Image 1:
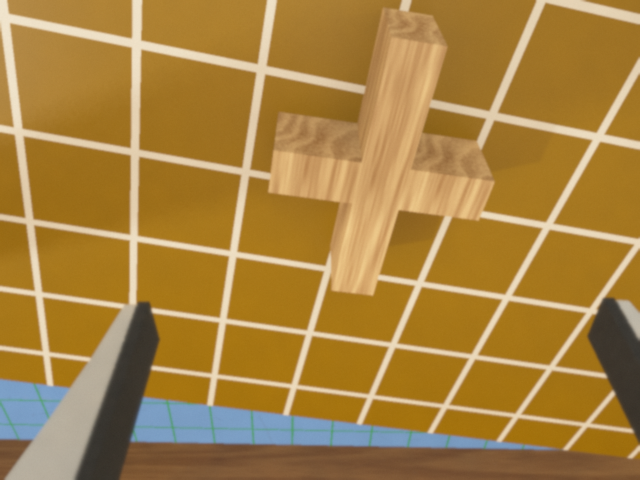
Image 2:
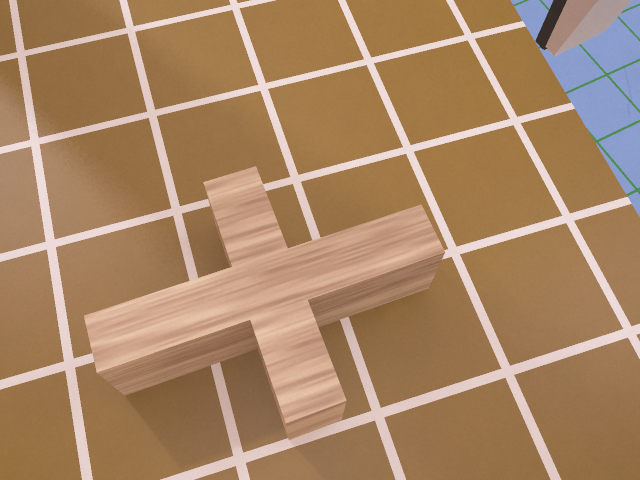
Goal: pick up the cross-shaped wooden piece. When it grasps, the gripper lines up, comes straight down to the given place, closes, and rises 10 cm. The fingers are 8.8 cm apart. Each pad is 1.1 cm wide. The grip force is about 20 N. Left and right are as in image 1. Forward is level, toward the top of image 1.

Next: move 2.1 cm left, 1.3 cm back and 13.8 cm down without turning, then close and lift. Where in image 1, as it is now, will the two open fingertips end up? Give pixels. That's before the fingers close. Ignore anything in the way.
(185, 93) and (404, 91)

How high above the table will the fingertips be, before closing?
1.9 cm

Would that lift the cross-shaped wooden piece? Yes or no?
No

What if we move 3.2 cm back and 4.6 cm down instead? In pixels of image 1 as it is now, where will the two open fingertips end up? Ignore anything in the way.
(208, 283) and (504, 280)

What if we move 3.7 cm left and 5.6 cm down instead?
(69, 172) and (385, 169)

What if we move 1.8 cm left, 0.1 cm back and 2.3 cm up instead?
(22, 418) and (537, 415)
